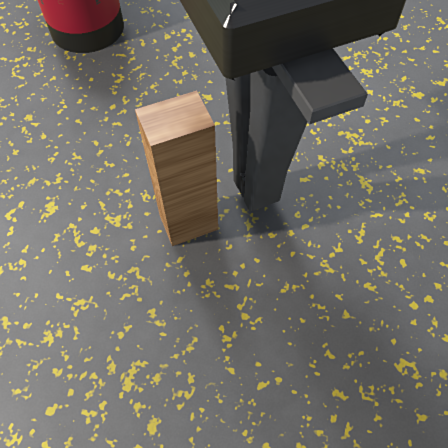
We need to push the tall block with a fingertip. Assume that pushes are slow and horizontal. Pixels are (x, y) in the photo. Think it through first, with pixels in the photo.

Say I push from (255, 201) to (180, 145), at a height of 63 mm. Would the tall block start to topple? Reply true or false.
Center of mass: (182, 178)
The push is 63 mm up, and the edge of the base is 11 mm past the center of mass.
Tipping takes table friction over about 0.2, and most tables have more.
Answer: true
